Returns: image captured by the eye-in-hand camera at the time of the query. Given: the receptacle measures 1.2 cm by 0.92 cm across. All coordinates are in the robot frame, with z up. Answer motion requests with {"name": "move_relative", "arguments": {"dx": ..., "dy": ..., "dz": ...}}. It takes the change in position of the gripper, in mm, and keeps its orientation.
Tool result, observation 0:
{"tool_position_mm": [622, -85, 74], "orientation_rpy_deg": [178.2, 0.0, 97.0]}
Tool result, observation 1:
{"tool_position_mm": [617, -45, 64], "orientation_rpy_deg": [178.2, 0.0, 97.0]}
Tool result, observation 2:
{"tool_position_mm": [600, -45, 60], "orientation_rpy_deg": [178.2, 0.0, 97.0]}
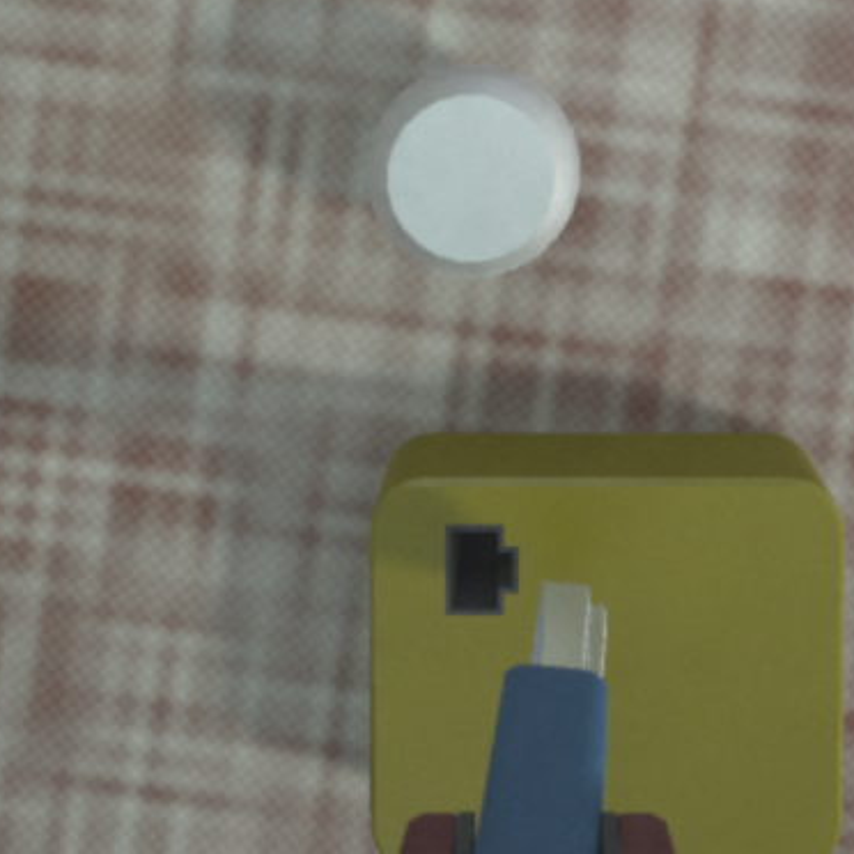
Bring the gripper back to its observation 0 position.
{"name": "move_relative", "arguments": {"dx": 22, "dy": -40, "dz": 14}}
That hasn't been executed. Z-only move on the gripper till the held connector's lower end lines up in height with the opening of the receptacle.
{"name": "move_relative", "arguments": {"dx": 0, "dy": 0, "dz": -11}}
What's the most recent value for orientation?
[178.2, 0.0, 97.0]
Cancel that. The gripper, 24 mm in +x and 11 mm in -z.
{"name": "move_relative", "arguments": {"dx": 24, "dy": 0, "dz": -11}}
